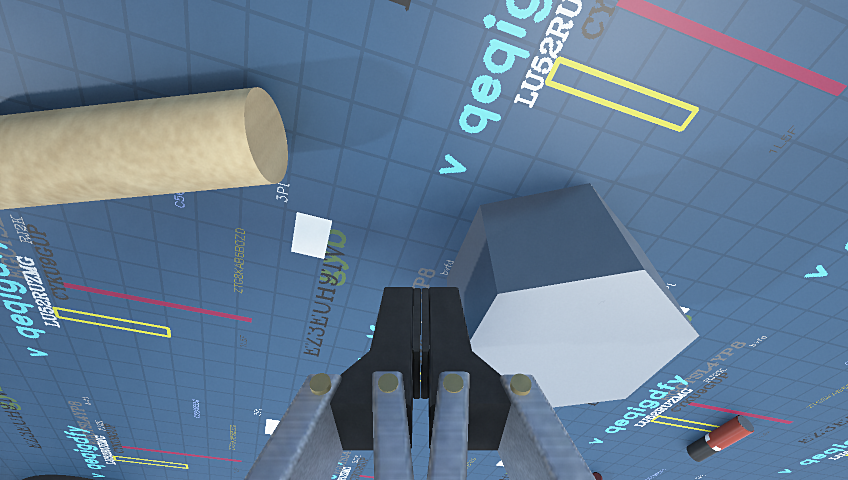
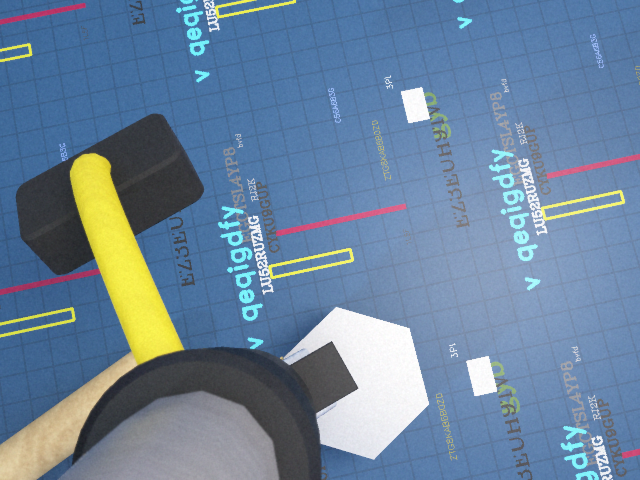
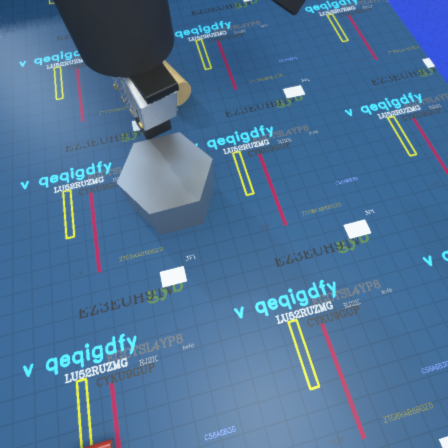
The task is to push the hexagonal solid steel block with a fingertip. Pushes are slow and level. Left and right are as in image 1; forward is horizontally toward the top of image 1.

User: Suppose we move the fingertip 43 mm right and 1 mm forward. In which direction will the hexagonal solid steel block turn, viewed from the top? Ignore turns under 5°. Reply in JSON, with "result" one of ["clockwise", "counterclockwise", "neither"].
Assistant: {"result": "clockwise"}
